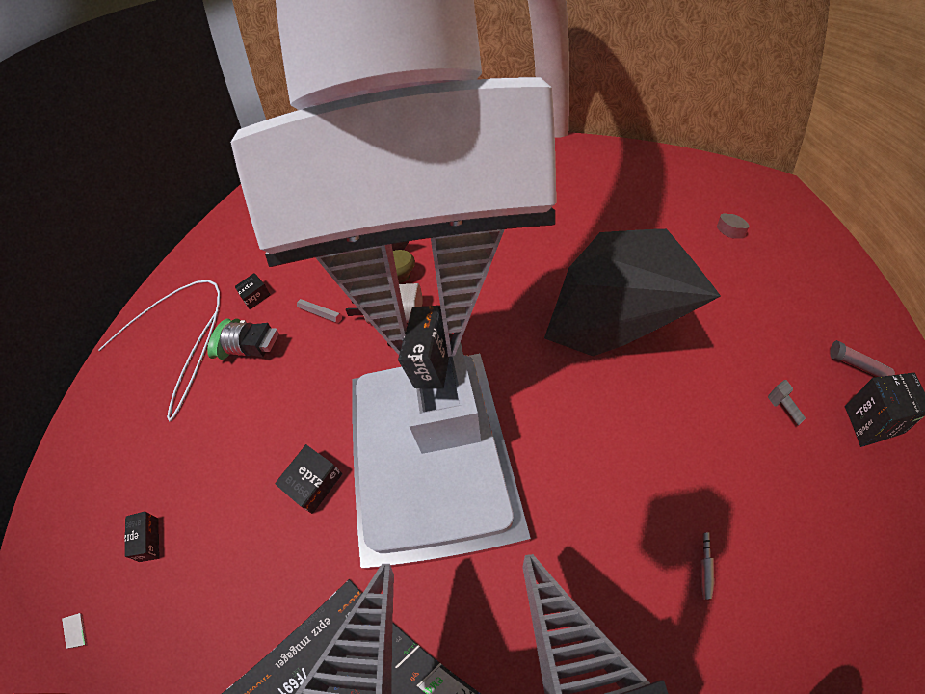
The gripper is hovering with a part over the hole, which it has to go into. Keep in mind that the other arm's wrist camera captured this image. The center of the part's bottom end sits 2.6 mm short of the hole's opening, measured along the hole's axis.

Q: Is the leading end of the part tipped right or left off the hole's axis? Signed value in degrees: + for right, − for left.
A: +7
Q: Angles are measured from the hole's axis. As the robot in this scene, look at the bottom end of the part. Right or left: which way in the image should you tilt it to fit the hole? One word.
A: left
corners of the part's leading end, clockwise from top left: (427, 339), (451, 339), (442, 388), (416, 388)
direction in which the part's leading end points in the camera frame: [0.21, 0.61, 0.77]
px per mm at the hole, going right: 2.3
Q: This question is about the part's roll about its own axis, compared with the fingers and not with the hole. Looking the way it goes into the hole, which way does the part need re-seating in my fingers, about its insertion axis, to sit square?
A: Counterclockwise
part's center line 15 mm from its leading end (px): (425, 342)
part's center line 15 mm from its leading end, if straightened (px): (429, 340)
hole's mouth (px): (435, 377)
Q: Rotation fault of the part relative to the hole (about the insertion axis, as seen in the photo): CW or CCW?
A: CW
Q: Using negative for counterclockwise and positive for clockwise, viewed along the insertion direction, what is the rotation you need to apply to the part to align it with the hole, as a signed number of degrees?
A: -18°
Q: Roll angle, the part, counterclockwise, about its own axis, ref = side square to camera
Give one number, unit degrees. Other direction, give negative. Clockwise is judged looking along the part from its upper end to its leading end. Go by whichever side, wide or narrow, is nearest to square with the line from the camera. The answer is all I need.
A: -29
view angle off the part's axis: 39°
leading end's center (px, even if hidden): (434, 362)
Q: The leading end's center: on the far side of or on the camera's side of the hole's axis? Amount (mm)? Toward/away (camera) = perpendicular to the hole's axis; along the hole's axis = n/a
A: 6.4 mm to the far side
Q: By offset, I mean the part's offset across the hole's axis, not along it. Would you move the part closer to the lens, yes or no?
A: Yes
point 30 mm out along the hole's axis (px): (424, 332)
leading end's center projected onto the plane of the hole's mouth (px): (435, 366)
